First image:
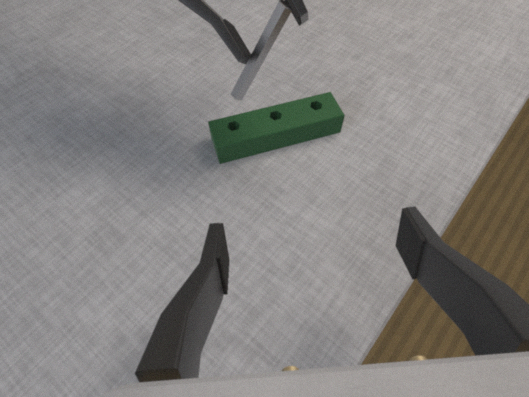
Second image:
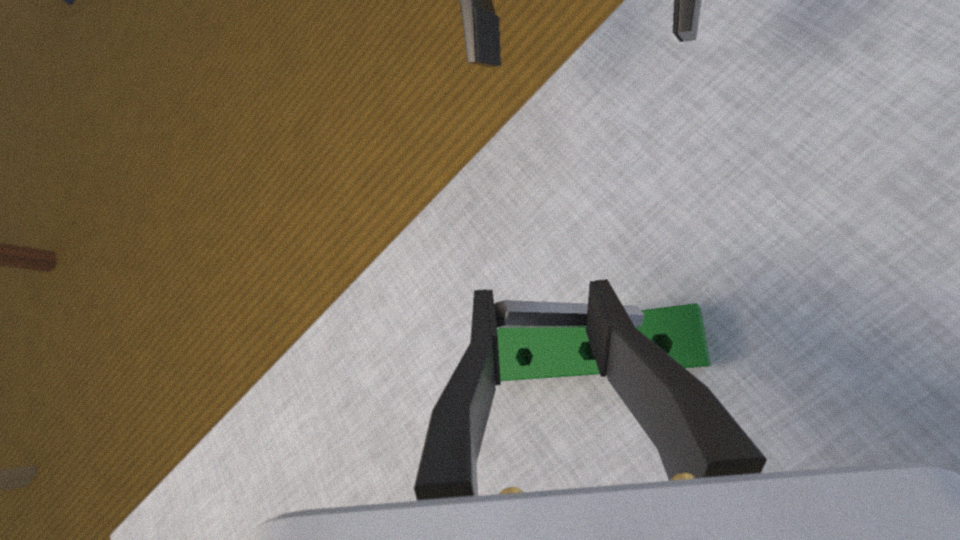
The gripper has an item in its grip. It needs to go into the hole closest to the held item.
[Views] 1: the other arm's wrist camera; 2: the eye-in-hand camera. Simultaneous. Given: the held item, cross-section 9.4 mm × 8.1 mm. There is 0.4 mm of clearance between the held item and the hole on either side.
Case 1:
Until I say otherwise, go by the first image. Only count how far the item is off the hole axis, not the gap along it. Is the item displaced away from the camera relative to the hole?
No
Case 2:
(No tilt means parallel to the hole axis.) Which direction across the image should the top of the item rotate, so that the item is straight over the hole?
Left
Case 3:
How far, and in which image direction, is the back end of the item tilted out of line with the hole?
29° to the right
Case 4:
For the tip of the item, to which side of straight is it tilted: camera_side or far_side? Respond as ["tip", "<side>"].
["tip", "camera_side"]
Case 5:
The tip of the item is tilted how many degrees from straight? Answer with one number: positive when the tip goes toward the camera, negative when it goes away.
+6°
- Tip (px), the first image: (236, 96)
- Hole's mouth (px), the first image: (233, 125)
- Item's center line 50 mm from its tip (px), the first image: (274, 26)
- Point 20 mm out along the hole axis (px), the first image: (231, 106)
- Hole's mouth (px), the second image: (661, 343)
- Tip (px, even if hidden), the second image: (635, 316)
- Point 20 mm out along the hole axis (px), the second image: (653, 342)
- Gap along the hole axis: 36.4 mm
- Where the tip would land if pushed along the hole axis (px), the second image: (651, 323)
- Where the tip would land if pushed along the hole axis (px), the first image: (240, 134)
